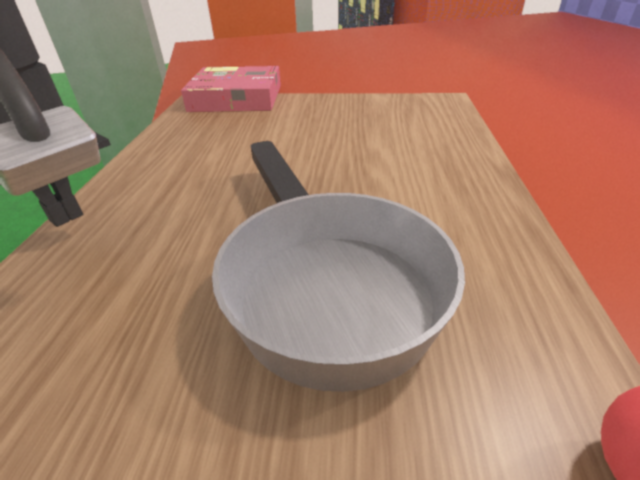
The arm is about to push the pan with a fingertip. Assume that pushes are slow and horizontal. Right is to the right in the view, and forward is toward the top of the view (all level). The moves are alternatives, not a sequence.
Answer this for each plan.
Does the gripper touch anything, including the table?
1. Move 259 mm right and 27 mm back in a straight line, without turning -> Yes.
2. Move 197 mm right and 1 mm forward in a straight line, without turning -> Yes.
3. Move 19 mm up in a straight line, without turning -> No.
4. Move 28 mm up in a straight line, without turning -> No.
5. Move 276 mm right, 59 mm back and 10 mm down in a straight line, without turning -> Yes.
